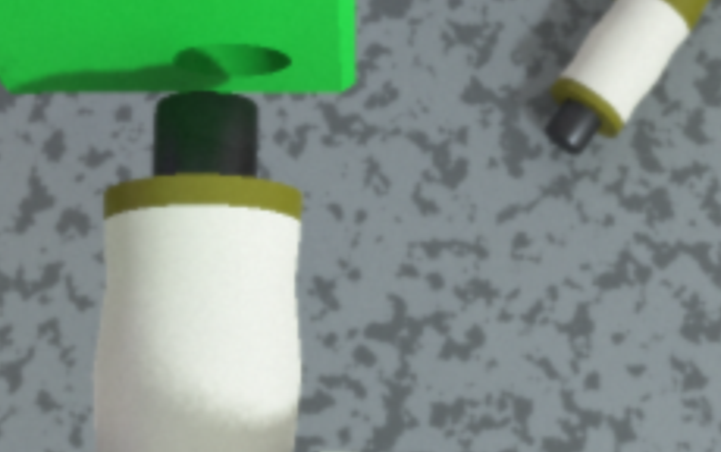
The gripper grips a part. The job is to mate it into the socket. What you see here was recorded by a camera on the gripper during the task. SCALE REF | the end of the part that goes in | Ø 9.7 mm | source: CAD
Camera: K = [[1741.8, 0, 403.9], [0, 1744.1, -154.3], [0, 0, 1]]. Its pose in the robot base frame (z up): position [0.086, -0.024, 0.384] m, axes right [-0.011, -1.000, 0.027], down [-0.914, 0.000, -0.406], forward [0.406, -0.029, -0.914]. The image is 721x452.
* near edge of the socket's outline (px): [232, 43]
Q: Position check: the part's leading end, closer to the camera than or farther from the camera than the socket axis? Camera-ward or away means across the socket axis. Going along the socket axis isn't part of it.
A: farther
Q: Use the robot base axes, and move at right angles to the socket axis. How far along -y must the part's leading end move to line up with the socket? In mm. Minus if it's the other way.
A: 2.4
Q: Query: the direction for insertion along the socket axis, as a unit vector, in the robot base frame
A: [1.00, 0.00, 0.02]
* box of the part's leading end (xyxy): [157, 91, 256, 116]
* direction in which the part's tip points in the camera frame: [-0.01, -0.92, 0.39]
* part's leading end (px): [207, 104]
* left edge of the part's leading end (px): [157, 103]
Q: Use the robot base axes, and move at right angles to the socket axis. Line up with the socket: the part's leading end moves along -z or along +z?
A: +z
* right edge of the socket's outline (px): [291, 61]
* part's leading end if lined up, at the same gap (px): [230, 96]
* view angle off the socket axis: 74°
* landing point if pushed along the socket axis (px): [208, 69]
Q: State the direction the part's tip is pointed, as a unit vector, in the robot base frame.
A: [1.00, 0.00, 0.02]
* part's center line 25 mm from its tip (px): [197, 382]
